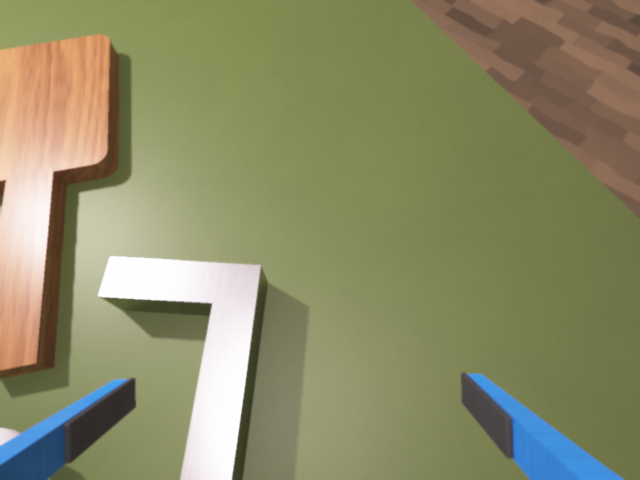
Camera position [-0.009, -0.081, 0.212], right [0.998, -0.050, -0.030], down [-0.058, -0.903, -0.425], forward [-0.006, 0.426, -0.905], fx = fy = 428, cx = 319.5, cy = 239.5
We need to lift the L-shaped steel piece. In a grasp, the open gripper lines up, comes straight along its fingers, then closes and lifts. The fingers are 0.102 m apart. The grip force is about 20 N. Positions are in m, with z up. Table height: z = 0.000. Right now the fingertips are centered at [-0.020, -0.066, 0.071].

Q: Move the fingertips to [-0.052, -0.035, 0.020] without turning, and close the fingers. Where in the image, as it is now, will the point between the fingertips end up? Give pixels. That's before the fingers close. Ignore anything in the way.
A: [231, 332]

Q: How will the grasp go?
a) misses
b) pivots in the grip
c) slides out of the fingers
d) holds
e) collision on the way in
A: d
